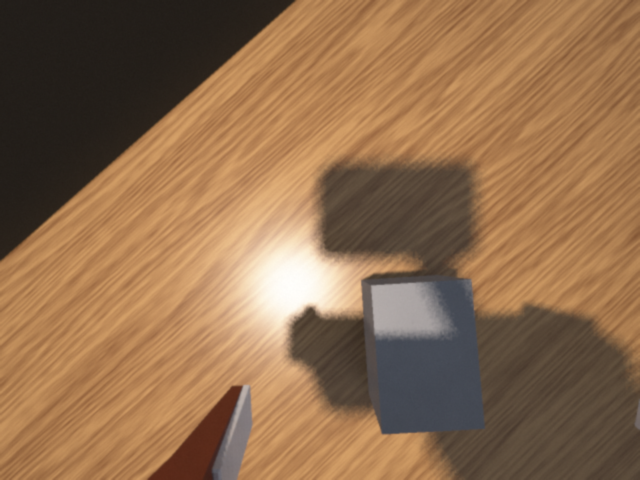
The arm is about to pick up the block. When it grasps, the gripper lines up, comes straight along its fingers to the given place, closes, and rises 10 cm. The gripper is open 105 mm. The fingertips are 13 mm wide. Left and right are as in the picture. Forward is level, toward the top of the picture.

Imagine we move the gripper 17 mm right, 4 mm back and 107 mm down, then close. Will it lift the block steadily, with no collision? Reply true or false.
true
